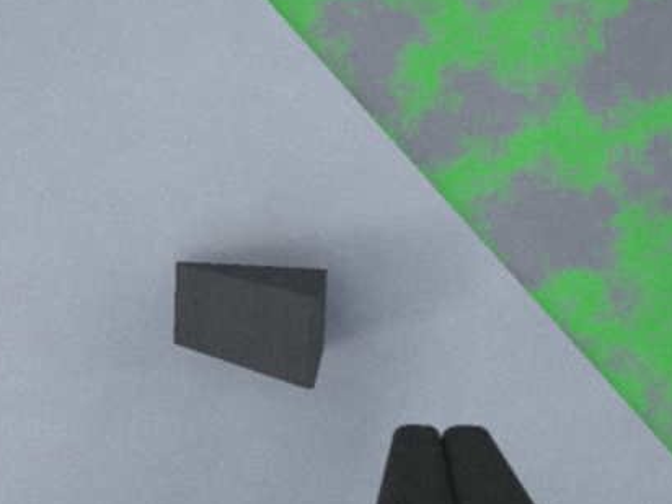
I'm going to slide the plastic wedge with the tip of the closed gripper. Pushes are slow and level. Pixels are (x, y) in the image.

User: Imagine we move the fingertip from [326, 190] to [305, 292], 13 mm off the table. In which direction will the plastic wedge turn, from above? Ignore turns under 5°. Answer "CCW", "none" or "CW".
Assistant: CW
